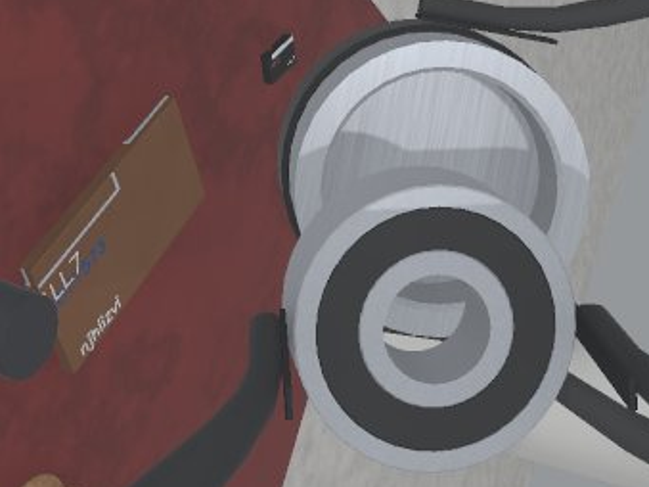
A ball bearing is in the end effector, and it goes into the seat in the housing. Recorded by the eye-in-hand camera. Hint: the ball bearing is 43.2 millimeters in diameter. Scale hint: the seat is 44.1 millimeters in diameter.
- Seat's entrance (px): x=442, y=189
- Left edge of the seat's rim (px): x=326, y=190
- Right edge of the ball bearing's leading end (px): x=545, y=295
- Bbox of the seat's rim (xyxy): [326, 72, 558, 305]
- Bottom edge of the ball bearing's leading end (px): x=415, y=433
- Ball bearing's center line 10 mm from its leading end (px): x=431, y=322
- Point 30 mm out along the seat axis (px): x=481, y=235
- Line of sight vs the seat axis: 18.1°
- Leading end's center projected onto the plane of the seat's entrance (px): x=385, y=242
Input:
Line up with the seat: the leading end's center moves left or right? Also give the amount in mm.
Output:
Right, 10.9 mm
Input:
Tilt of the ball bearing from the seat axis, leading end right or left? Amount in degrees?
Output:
Left, 3.7°
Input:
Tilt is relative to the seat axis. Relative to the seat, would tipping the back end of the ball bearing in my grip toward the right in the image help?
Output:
No
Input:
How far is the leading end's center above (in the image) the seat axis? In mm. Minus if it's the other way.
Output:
-9.9
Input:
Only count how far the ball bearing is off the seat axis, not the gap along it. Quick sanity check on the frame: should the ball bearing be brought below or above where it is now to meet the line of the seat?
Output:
Above
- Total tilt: 3.7°
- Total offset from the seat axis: 14.7 mm
